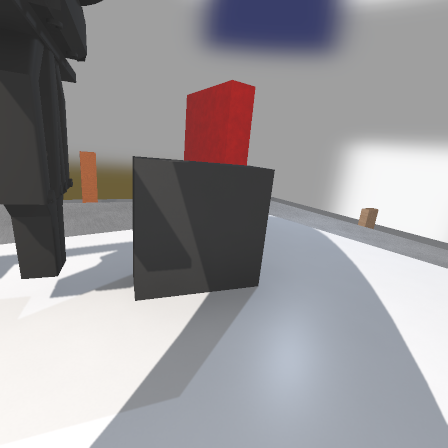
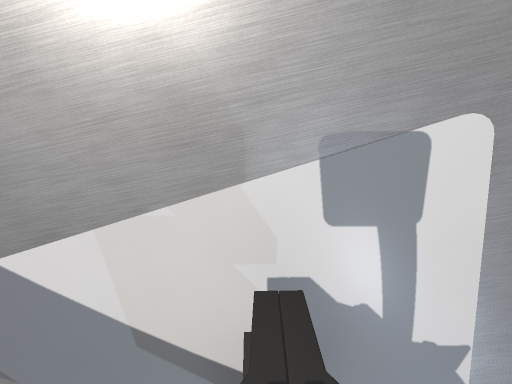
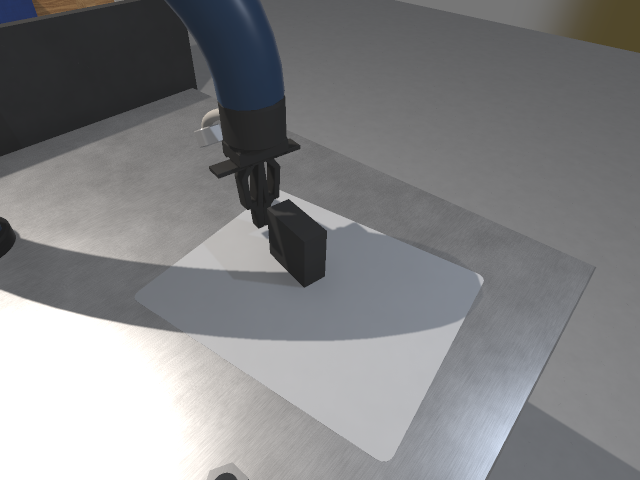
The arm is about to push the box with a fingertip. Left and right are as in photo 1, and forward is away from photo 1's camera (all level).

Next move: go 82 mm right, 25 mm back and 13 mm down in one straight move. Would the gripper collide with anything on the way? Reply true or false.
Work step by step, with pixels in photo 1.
Path of the gripper's tip: (45, 268) to (200, 338)
Height above the table: 15 mm to 1 mm
After 40 mm, a finger hits the box at (134, 204).
Answer: true
